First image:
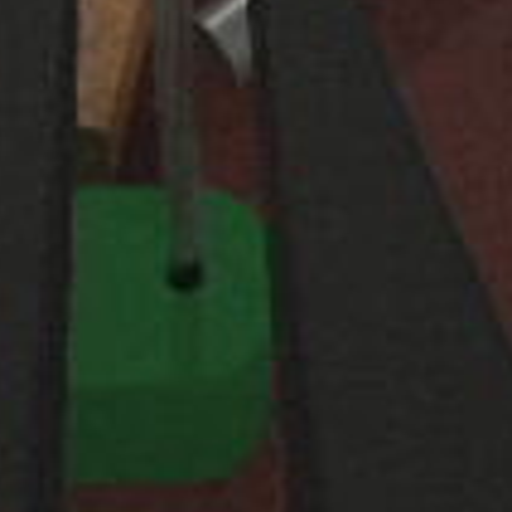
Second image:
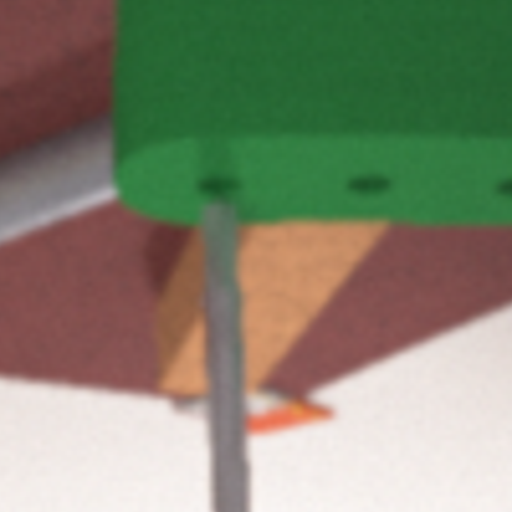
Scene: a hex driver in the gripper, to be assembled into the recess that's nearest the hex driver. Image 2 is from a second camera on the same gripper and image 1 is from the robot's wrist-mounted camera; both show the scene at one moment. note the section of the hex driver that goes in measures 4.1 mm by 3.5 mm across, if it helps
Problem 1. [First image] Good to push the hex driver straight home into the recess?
No. Move the hex driver 2.2 mm to the near side. Then slide it straight in.
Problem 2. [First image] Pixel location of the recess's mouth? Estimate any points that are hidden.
[184, 273]
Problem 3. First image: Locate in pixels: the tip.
[184, 248]
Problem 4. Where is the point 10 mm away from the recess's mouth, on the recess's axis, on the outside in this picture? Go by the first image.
[184, 237]
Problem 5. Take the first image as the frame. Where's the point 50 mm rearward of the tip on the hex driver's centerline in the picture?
[173, 42]
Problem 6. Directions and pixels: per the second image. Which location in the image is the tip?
[219, 208]
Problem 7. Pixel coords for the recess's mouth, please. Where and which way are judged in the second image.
[219, 187]
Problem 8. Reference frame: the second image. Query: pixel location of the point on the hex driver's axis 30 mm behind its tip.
[230, 479]
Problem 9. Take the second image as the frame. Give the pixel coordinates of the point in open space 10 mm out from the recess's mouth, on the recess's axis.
[220, 274]
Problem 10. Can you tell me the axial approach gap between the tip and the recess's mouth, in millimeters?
1.5 mm
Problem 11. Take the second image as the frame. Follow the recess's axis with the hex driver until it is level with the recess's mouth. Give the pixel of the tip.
[219, 195]
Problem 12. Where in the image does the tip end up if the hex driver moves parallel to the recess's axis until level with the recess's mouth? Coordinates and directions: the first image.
[184, 254]
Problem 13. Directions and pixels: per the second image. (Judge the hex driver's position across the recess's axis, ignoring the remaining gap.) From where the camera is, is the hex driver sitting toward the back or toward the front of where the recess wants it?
back
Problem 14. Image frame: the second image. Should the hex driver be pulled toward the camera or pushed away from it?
pulled
